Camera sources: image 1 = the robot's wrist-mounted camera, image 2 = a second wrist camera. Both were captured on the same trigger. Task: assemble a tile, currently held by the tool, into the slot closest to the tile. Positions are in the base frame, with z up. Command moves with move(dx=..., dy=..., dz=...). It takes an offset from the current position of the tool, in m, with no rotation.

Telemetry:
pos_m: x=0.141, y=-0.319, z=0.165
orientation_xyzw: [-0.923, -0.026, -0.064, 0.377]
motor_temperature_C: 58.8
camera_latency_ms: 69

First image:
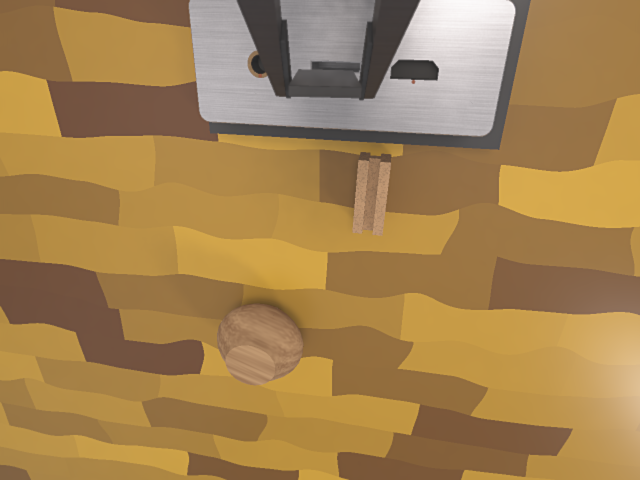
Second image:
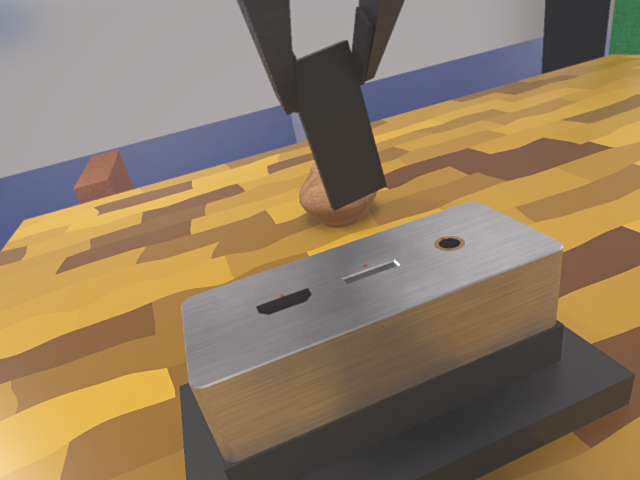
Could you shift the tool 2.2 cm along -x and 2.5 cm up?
move(dx=-0.022, dy=0.000, dz=0.025)
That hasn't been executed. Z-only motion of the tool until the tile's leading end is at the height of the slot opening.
move(dx=0.000, dy=0.000, dz=-0.036)
